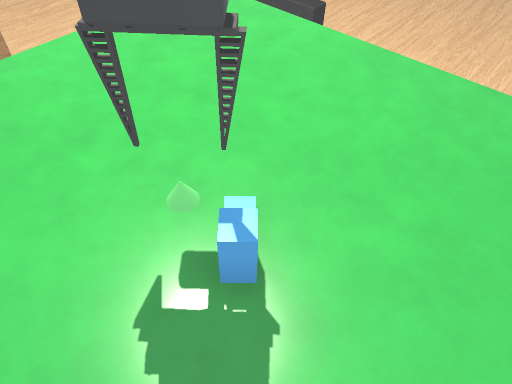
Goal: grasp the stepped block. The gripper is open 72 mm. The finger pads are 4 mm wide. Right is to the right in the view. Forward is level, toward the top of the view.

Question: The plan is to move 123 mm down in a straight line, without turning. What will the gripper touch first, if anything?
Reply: The stepped block
